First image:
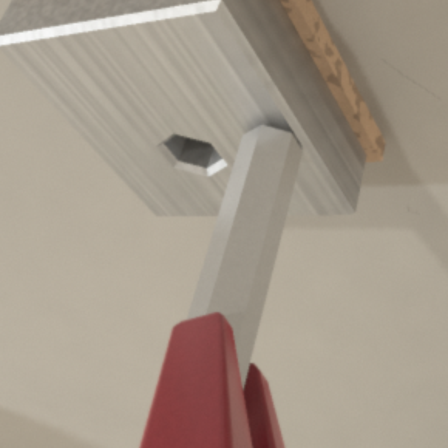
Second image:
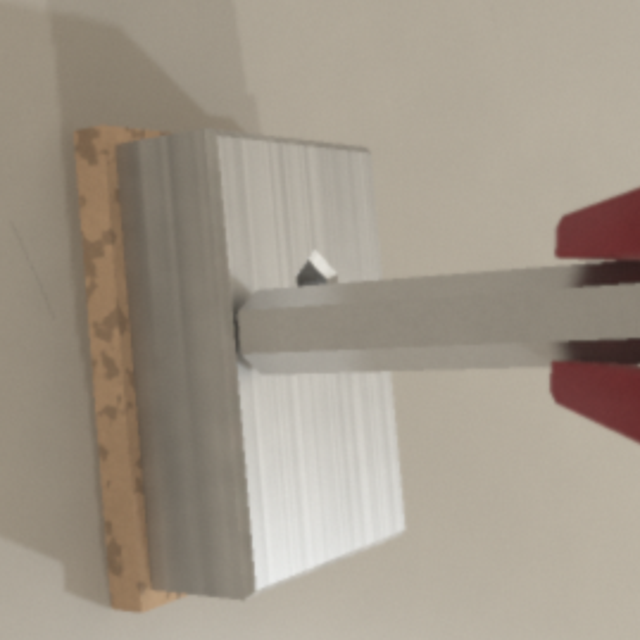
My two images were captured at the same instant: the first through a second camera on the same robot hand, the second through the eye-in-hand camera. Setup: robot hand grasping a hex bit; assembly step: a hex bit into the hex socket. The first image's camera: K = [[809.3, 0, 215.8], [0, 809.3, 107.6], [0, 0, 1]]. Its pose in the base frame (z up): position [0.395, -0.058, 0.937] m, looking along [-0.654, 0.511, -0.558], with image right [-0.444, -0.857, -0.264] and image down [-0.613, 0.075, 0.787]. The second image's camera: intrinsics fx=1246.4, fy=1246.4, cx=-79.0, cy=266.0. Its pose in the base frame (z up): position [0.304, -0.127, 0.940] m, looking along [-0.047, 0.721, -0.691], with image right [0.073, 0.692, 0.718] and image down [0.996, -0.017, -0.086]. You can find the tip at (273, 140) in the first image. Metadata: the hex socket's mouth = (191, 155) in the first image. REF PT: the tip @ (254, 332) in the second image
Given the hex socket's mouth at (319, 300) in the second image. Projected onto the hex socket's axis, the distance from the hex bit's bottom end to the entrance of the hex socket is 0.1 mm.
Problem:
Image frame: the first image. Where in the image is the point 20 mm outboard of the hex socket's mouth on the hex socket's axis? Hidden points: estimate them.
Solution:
(154, 264)
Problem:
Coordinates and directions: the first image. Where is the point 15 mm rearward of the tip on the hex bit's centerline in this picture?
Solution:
(249, 226)
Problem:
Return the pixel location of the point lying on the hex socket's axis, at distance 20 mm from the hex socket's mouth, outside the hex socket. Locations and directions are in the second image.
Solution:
(490, 288)
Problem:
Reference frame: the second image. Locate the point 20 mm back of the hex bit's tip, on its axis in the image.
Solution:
(435, 322)
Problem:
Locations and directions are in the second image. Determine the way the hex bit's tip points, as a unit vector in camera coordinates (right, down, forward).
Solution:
[-0.72, 0.09, 0.69]
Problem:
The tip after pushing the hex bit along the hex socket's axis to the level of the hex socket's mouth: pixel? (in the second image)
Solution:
(253, 332)
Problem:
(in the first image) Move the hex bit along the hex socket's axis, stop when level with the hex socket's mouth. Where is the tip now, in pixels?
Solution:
(273, 139)
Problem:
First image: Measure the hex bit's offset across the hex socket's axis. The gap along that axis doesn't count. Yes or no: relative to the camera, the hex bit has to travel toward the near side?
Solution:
No
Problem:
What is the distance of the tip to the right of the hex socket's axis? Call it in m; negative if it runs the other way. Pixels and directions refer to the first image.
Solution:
+0.0116
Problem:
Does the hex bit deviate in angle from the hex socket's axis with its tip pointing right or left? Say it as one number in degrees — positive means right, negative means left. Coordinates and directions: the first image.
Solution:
0
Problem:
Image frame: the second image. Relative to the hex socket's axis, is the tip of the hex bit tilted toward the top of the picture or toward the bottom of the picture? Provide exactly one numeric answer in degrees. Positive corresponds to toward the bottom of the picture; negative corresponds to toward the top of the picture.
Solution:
0
